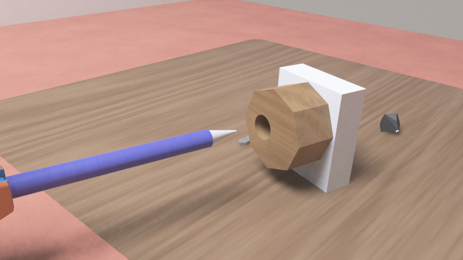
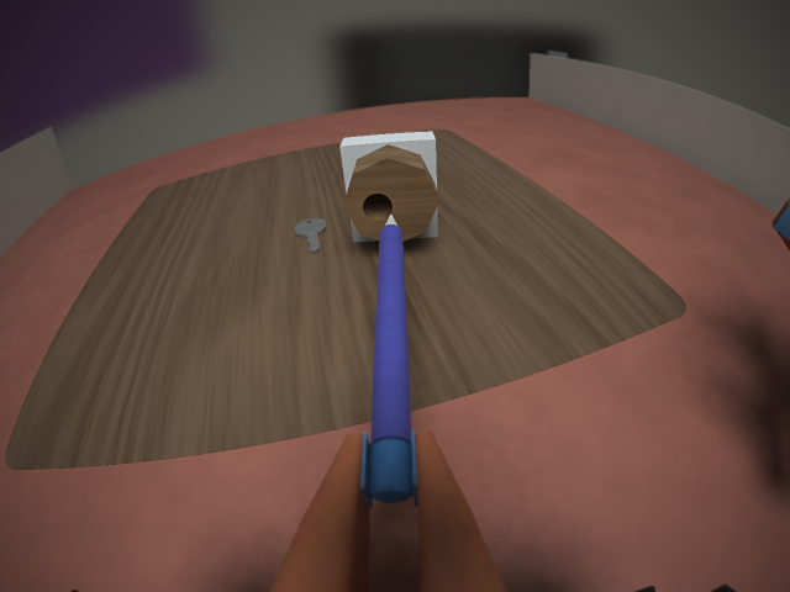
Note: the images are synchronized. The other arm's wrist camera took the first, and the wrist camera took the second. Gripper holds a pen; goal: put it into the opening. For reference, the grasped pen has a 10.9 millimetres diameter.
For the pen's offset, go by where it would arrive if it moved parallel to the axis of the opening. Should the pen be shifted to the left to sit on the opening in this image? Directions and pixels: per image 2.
Yes

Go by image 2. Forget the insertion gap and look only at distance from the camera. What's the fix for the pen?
Move it away from the camera.
